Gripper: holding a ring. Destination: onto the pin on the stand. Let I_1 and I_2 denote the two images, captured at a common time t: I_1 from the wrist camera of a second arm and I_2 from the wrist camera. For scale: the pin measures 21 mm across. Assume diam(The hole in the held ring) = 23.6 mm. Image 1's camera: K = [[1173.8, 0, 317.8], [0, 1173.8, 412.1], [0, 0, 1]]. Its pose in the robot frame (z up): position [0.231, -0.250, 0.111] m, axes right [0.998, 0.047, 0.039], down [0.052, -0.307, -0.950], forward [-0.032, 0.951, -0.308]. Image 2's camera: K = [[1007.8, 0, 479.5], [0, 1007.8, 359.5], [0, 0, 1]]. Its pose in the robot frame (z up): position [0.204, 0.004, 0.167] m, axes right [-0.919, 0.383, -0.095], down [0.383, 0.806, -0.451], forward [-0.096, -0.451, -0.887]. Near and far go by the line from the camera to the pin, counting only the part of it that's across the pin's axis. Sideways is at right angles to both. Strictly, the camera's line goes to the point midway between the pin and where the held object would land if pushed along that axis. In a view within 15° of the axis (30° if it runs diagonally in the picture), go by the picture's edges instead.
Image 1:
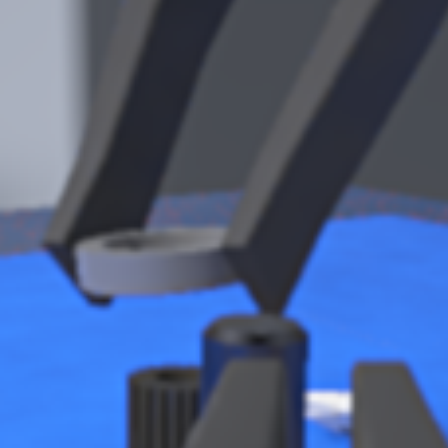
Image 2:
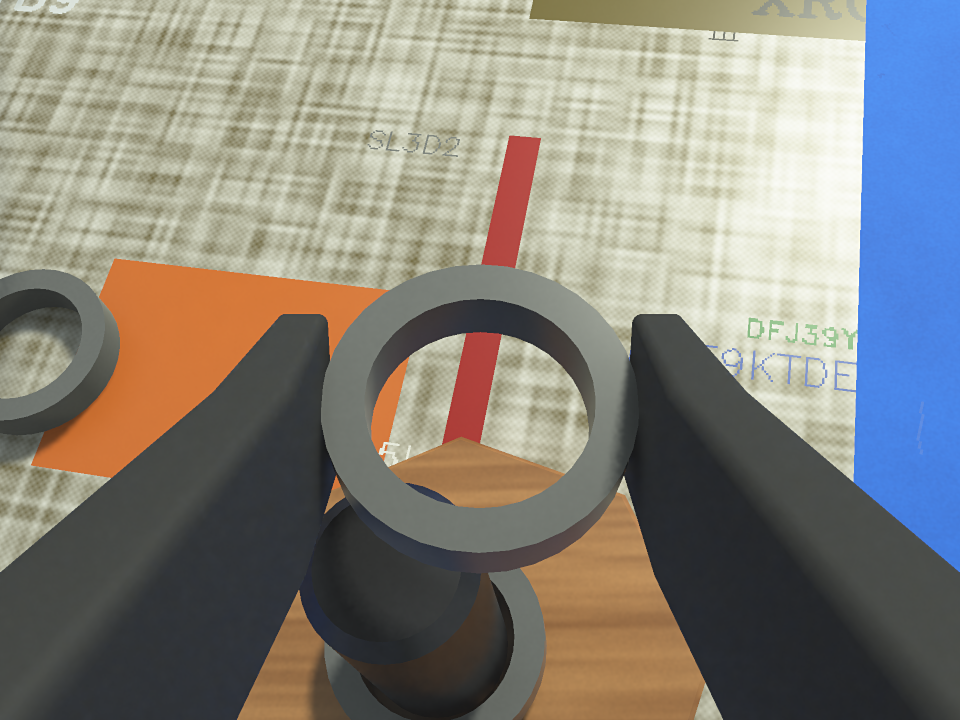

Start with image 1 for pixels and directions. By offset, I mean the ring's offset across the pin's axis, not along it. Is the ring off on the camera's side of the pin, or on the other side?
the camera's side

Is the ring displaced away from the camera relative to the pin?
No

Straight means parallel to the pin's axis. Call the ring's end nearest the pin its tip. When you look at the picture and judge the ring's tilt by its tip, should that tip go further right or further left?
The tip should go further left.

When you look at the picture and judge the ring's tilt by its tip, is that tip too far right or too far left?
The tip is too far right.

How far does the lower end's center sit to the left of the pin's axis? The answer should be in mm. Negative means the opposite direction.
+16.1

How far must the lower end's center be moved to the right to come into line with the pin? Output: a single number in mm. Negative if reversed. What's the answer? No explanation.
+16.1

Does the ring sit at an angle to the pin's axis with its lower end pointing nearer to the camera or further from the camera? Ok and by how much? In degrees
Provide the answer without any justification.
Nearer, 2 degrees

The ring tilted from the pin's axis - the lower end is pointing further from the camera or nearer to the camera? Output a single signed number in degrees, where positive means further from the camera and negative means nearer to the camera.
-2
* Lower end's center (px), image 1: x=170, y=279
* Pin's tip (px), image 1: x=256, y=322
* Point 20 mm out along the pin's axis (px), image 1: x=258, y=217
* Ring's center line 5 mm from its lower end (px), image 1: x=168, y=252
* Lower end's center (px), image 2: x=480, y=427
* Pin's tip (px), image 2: x=386, y=564
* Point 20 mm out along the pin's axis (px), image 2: x=348, y=507
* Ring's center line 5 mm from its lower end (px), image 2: x=480, y=407
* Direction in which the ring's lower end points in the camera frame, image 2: [0.00, 0.47, 0.88]
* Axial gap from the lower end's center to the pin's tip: 8.9 mm
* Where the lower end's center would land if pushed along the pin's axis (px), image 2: x=487, y=457
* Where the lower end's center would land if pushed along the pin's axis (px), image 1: x=170, y=327
